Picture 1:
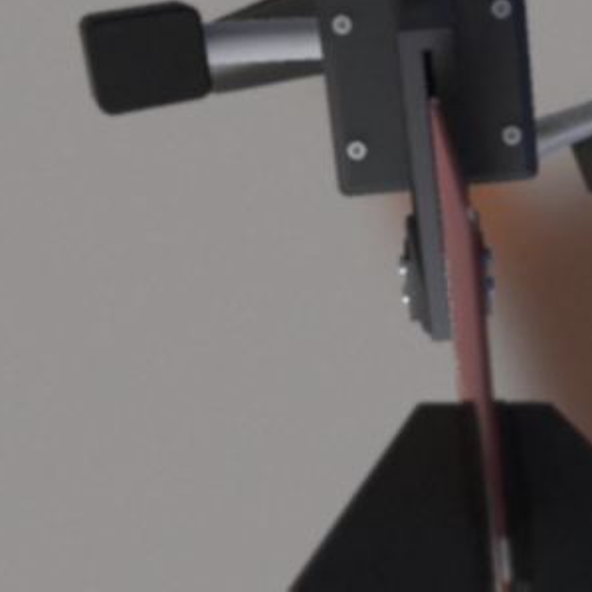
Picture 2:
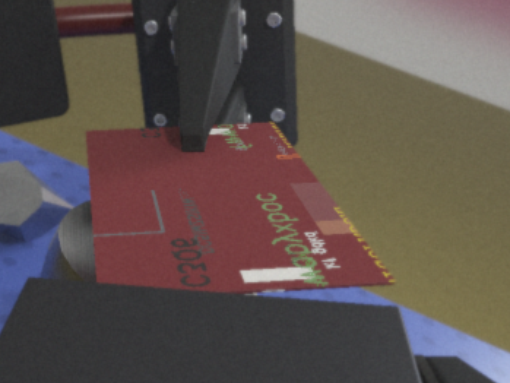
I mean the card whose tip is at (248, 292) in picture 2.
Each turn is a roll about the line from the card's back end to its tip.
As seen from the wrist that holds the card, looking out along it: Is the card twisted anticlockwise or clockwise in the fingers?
anticlockwise
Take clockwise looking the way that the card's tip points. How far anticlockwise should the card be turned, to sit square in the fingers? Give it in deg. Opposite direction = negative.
-5
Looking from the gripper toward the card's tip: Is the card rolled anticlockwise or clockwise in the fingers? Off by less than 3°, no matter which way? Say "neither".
anticlockwise
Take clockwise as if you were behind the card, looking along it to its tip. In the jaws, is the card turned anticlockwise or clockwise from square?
anticlockwise
